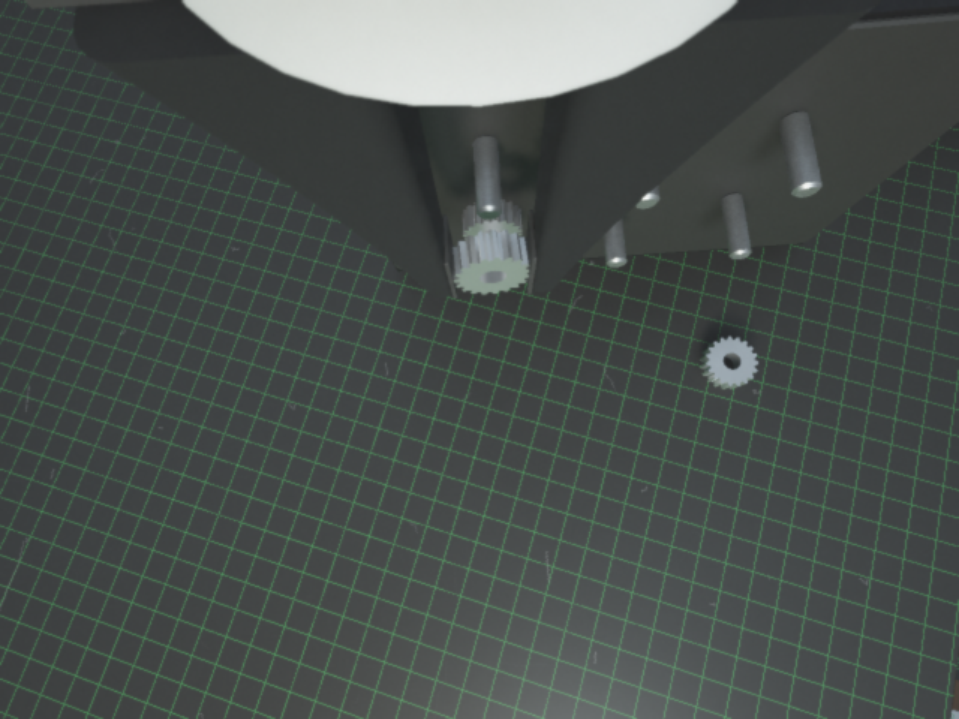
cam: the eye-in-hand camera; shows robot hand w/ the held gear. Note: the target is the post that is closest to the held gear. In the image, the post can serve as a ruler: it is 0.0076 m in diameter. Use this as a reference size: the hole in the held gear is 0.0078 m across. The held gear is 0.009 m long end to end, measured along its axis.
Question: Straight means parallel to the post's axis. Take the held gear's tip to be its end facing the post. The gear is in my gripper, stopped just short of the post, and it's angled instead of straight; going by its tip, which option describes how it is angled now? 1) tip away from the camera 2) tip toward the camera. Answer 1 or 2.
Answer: 1
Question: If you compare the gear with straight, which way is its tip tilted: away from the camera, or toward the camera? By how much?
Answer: Away from the camera, 5 degrees
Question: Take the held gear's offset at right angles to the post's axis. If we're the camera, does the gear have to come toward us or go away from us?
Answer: toward us
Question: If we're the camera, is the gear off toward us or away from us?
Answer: away from us
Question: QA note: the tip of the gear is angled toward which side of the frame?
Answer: Left
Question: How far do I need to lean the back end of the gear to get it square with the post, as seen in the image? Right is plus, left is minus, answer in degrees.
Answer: -4°
